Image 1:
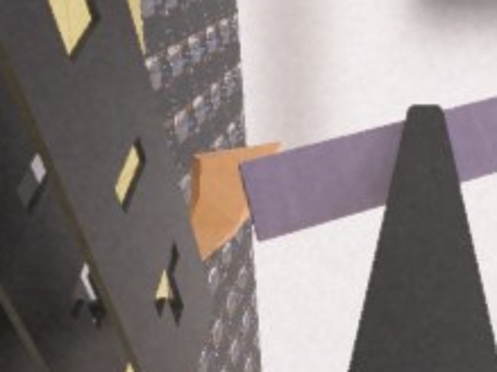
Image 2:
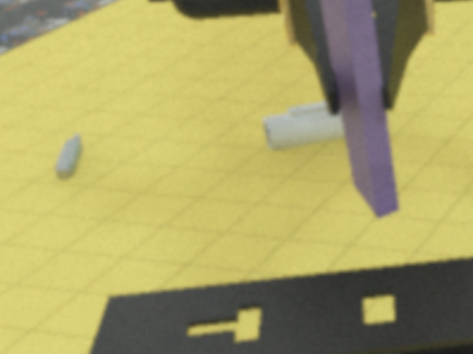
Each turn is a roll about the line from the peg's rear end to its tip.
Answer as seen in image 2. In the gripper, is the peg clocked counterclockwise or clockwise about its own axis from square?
counterclockwise
